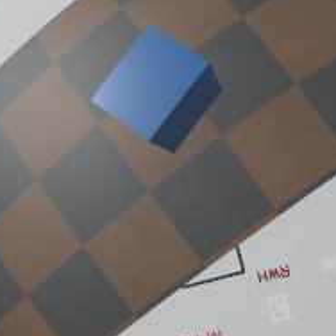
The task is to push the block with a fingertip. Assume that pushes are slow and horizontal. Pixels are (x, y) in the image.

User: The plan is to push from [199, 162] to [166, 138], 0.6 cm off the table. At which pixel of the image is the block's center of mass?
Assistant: [162, 93]

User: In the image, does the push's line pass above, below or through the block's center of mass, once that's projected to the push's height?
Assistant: Below it

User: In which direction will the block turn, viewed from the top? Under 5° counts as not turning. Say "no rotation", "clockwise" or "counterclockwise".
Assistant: clockwise
